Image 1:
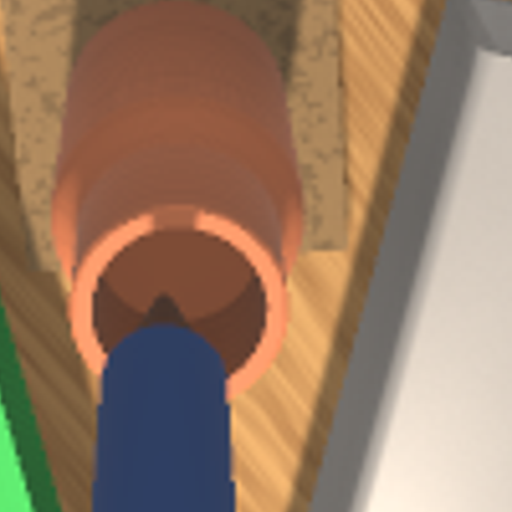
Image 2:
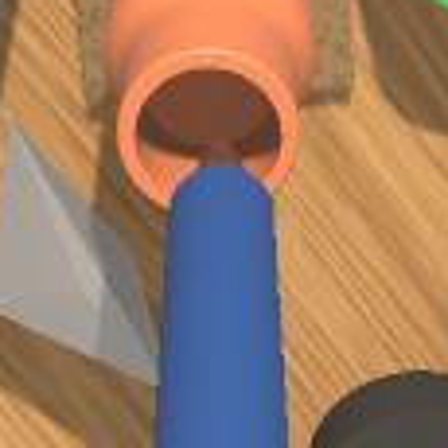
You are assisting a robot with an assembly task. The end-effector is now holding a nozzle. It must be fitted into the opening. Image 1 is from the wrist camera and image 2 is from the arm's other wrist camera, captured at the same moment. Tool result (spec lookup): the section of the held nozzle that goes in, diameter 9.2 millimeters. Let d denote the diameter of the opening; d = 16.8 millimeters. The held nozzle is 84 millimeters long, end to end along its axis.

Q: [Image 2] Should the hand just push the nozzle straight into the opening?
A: Yes. It's lined up and straight, so guide it straight in.
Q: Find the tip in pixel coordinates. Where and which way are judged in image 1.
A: [163, 303]
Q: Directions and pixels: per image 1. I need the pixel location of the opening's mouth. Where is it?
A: [179, 310]
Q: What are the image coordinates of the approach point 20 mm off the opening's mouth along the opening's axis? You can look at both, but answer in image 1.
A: [180, 395]
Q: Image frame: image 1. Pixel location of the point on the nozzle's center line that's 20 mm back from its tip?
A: [163, 386]
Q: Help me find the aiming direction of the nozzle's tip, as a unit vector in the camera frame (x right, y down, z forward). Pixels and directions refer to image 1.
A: [0.00, -0.34, 0.94]
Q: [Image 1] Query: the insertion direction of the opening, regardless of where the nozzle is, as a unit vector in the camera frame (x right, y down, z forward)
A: [0.00, -0.34, 0.94]
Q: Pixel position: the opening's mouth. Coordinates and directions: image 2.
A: [208, 137]
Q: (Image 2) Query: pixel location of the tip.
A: [221, 144]
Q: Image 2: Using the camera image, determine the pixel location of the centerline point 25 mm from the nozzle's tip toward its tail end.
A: [221, 236]
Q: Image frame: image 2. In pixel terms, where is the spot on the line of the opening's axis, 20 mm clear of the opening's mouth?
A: [206, 207]
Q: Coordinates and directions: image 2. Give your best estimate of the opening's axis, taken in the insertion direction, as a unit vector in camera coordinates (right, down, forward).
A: [0.00, -0.37, 0.93]
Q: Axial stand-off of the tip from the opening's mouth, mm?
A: 0 mm
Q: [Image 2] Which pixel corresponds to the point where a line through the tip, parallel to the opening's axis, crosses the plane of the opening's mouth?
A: [221, 144]
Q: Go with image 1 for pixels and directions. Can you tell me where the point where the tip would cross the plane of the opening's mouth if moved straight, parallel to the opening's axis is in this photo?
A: [163, 302]
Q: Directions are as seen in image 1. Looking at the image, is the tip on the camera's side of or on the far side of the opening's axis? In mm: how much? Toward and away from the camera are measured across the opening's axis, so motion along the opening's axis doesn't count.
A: 1 mm to the camera's side
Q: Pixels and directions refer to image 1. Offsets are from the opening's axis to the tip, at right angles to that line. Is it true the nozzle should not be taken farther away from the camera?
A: No
